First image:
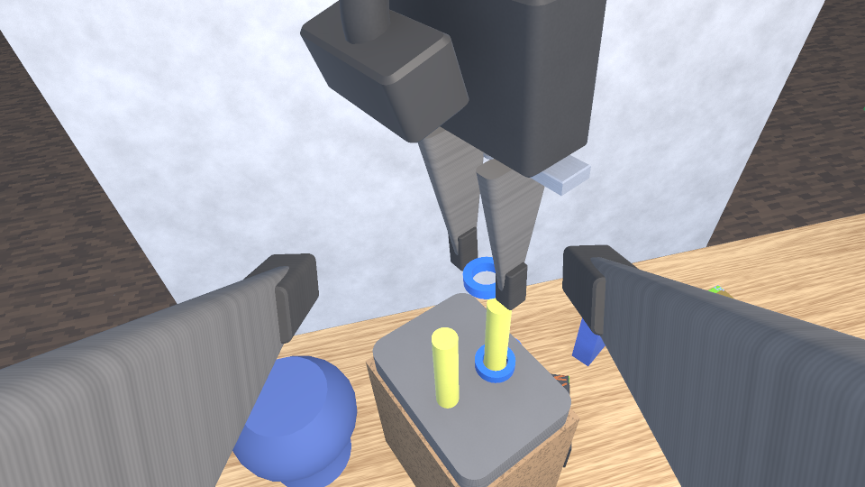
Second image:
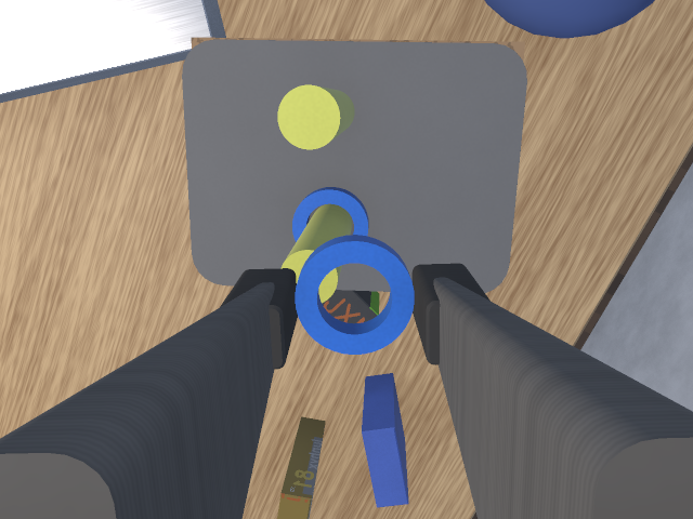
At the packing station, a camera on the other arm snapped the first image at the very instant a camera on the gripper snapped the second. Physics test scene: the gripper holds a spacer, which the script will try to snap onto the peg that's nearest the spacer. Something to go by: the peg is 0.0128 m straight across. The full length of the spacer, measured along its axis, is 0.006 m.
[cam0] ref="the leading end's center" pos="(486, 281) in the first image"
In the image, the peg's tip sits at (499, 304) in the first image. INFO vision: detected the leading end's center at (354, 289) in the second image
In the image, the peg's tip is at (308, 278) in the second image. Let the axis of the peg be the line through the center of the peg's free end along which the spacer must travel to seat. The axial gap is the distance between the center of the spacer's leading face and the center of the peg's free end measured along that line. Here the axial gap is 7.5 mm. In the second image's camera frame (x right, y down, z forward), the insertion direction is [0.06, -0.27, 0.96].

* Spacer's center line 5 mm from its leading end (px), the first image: (486, 275)
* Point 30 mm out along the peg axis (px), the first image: (502, 264)
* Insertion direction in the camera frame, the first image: [0.04, 0.70, 0.72]
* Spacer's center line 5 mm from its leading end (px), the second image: (354, 297)
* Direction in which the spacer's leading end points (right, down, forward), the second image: [0.01, -0.25, 0.97]
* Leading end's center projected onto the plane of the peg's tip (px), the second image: (356, 279)
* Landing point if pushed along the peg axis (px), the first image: (486, 291)

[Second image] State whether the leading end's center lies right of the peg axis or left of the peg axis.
Right

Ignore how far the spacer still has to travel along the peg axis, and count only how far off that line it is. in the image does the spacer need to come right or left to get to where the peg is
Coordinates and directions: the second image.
left

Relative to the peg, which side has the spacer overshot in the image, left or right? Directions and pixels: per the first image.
Left

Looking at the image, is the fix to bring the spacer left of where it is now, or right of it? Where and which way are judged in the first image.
The fix is to bring it right.
